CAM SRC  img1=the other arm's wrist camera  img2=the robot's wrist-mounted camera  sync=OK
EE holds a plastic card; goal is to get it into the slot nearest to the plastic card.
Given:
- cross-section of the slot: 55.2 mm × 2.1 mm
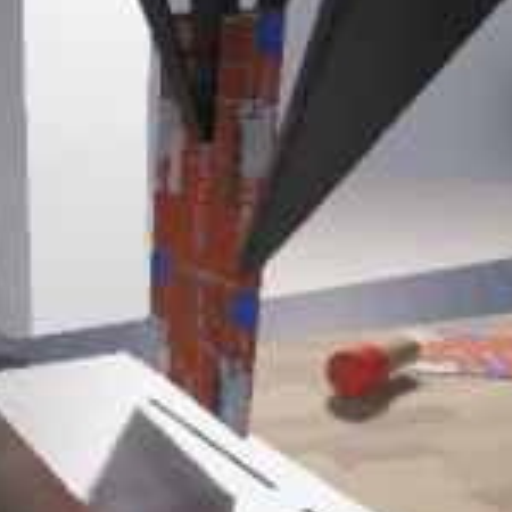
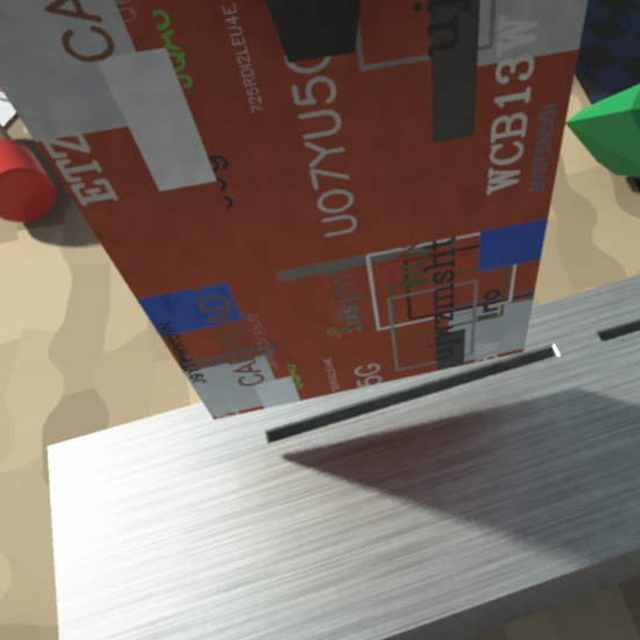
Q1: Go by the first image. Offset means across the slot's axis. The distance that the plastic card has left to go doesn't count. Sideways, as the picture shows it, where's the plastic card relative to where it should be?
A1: Too far left
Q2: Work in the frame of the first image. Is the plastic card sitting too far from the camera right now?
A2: Yes
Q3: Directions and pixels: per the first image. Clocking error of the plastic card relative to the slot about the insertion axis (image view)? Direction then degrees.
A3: CW 5 deg
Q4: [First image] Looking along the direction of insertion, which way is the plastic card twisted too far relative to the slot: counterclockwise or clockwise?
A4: clockwise
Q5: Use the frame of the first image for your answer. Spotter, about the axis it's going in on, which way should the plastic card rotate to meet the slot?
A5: Counterclockwise
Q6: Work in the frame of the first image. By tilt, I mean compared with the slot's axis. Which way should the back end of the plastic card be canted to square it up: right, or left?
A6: It should be canted left.
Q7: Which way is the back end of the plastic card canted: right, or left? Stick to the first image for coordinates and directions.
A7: It's canted right.
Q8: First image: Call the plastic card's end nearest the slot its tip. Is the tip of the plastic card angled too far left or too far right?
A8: Too far left
